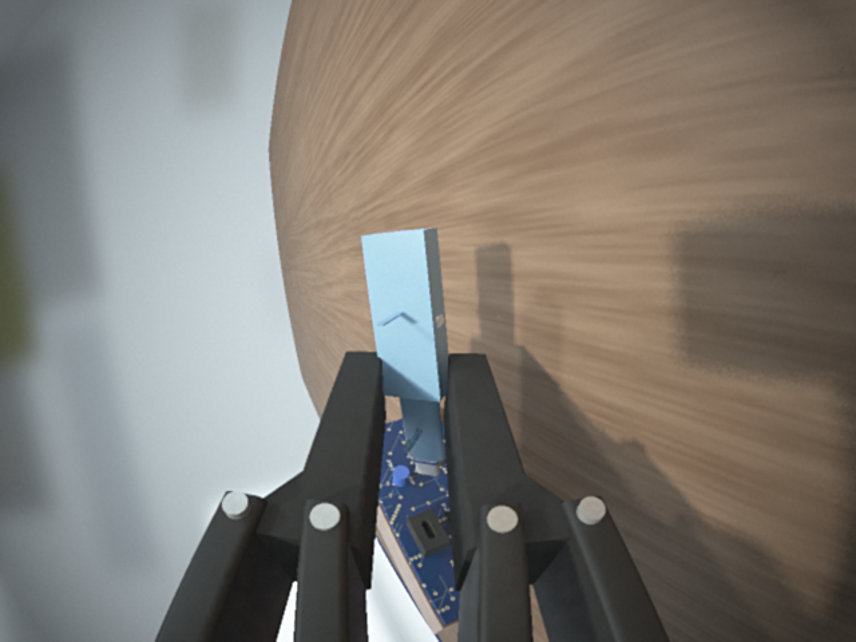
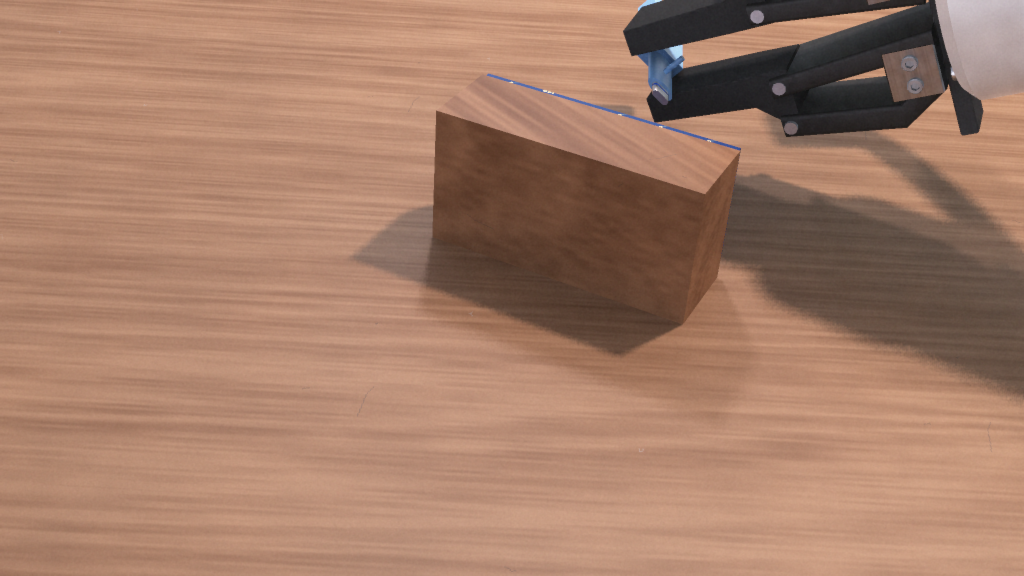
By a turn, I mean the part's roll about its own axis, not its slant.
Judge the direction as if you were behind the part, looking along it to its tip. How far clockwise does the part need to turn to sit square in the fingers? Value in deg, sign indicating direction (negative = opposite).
-23

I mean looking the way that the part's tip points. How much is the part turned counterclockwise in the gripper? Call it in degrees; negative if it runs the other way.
-23

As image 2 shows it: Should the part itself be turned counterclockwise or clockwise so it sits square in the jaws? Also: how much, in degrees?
Clockwise, 23°

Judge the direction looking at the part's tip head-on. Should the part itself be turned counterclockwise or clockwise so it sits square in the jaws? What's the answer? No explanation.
Clockwise
